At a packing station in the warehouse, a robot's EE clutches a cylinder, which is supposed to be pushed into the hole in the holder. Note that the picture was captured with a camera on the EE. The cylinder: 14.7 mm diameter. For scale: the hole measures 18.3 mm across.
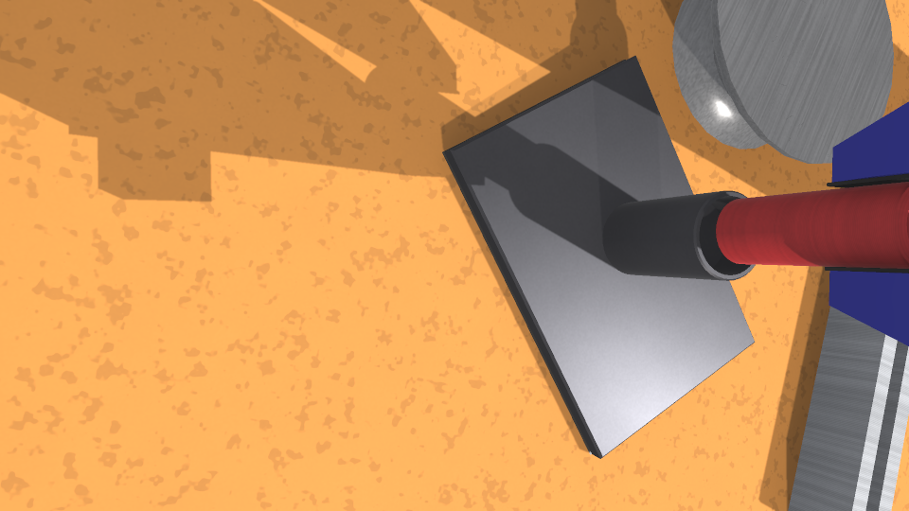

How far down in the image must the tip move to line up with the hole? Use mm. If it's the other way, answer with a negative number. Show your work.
Tip at [737, 231], hole at [730, 235]
Gap along the axis ≈ 2.2 mm
Pushed straight in, it lands at [730, 231]
Its miss has a component of 3.9 px up in the image
Scale that way ≈ 4.35 px/mm
Offset = 3.9 / 4.35 = 0.9 mm
=> 0.9
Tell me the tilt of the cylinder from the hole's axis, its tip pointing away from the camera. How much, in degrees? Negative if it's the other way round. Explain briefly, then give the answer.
If it were straight, the cylinder would be seen about 46° from end-on
It's seen about 46° from end-on
Its rear end leans 46 - 46 = 0°
=> 0
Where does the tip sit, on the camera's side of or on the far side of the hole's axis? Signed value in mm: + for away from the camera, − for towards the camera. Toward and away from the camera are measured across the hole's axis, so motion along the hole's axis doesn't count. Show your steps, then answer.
Tip at [737, 231], hole at [730, 235]
Gap along the axis ≈ 2.2 mm
Pushed straight in, it lands at [730, 231]
Its miss has a component of 0.6 px towards the camera
Scale that way ≈ 3.4 px/mm
Offset = 0.6 / 3.4 = 0.2 mm
=> -0.2
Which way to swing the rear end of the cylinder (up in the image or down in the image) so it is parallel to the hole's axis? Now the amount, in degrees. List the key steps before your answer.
Tip at [737, 231]
30 mm back along its center line: [872, 226]
If it were straight, that would be at [872, 226]
The difference has a component of 0.3 px down in the image
At about 5.61 px/mm, that's 0.3 / 5.61 = 0.1 mm
Its rear end leans asin(0.1 / 30) = 0° that way
=> 0°
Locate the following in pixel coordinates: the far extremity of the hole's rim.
[761, 234]
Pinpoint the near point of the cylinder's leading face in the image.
[716, 232]
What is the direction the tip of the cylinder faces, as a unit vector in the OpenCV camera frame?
[-0.33, -0.02, 0.94]
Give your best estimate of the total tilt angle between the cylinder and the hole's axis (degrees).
0°
